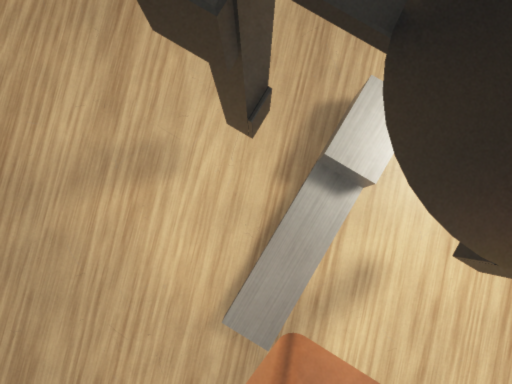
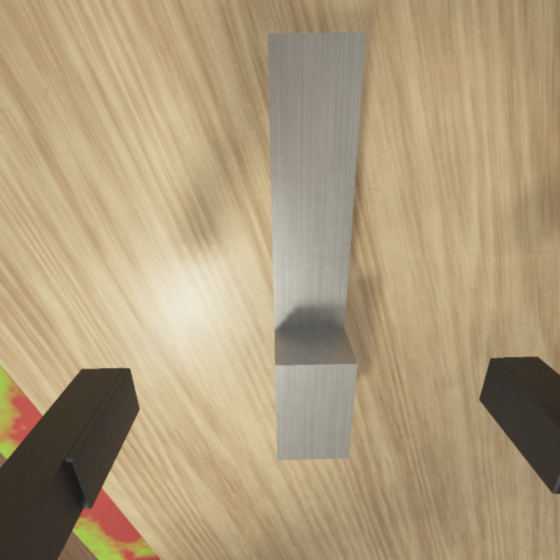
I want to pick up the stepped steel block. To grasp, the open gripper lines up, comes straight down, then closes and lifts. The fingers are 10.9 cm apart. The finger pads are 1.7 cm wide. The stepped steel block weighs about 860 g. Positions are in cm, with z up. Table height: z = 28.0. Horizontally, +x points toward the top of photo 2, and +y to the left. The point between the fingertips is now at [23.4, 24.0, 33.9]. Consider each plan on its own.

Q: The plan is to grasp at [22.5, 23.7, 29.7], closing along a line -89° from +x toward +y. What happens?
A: It's held firmly, and lifts cleanly.

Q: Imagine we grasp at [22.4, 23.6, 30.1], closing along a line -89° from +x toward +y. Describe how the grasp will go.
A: It's held firmly, and lifts cleanly.

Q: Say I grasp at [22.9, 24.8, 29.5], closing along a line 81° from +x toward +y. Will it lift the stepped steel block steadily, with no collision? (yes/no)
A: yes
